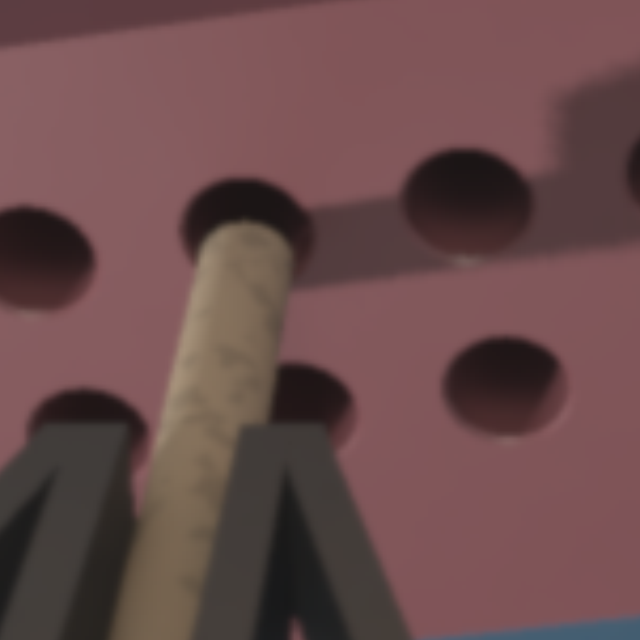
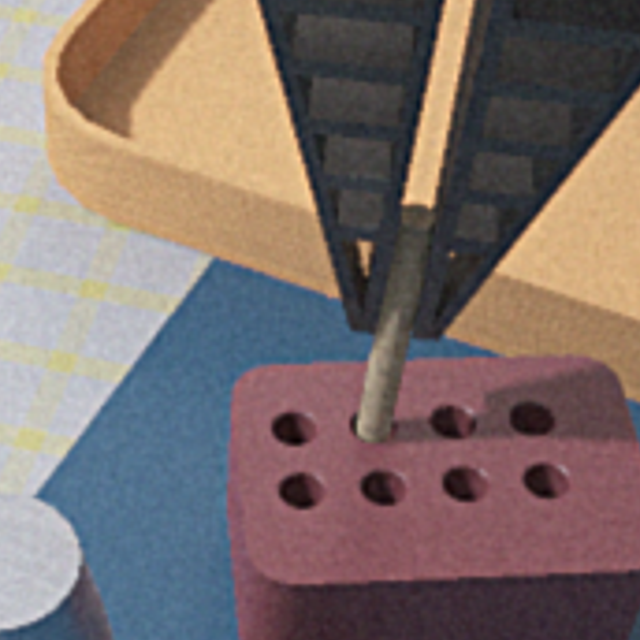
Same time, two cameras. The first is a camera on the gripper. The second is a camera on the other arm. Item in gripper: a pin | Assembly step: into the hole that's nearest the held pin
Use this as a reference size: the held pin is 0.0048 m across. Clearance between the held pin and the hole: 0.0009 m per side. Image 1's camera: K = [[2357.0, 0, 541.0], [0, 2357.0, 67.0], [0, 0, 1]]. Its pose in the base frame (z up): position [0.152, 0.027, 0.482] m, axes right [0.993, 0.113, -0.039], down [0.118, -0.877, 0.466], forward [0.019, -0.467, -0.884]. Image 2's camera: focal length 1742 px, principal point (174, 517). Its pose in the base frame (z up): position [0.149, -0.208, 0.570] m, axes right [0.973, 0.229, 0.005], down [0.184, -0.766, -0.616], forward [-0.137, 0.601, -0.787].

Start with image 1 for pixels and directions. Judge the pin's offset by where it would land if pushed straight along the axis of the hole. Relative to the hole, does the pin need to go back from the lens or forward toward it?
Forward toward the lens, 1.4 mm.
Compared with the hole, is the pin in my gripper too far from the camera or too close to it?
It's too far from the camera.
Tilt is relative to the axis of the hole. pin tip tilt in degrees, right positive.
-2
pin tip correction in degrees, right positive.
2
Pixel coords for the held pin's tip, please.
(247, 260)
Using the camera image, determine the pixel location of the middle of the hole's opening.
(247, 234)
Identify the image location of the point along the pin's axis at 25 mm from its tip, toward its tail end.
(182, 577)
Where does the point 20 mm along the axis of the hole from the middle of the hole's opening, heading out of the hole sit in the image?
(180, 473)
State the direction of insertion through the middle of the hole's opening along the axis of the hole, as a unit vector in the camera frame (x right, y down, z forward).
[0.04, -0.47, 0.88]
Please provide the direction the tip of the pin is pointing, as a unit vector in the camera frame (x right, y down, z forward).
[0.00, -0.47, 0.88]
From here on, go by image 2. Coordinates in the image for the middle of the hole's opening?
(373, 424)
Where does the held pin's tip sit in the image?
(373, 430)
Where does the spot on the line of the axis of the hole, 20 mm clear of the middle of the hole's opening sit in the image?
(387, 328)
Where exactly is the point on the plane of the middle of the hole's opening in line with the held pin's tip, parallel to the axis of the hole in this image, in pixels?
(373, 432)
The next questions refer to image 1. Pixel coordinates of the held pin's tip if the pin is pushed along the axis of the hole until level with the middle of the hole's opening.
(248, 257)
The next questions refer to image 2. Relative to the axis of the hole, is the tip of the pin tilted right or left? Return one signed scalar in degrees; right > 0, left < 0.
-2
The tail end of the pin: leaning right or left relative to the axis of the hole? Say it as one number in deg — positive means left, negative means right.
-2
